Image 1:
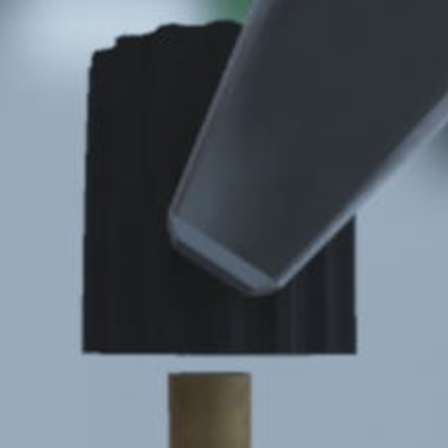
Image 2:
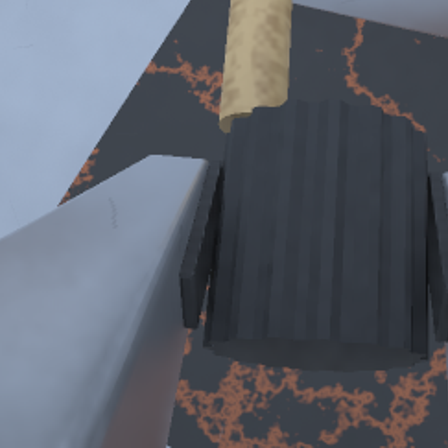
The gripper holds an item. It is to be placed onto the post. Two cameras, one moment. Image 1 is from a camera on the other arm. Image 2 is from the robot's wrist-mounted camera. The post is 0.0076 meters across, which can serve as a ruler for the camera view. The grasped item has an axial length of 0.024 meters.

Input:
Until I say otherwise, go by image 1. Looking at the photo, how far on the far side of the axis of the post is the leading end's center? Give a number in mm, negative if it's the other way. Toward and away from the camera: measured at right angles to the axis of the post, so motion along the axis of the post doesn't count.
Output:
-8.4
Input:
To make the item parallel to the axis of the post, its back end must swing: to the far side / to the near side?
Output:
Near side
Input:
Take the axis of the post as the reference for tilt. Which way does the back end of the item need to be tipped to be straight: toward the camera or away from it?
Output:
The back end needs to be tipped toward the camera.
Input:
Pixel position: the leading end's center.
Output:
[219, 354]
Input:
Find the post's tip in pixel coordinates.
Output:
[209, 373]
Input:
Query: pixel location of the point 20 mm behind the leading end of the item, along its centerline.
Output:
[220, 113]
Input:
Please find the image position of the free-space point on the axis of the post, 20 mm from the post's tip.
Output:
[209, 153]
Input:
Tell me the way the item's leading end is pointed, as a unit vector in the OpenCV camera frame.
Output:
[0.00, 1.00, -0.03]
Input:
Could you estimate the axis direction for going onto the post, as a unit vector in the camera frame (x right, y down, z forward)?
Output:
[0.00, 1.00, 0.00]
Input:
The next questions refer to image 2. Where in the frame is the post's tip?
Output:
[252, 127]
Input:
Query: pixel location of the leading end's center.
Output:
[327, 143]
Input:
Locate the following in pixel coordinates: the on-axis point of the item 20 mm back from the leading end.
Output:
[317, 319]
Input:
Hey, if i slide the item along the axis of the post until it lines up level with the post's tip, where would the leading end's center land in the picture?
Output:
[327, 128]
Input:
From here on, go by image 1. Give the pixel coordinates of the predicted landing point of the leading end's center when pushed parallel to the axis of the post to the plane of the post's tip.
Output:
[219, 377]
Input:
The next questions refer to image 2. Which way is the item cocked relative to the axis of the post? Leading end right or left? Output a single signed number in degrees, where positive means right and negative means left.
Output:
2.0
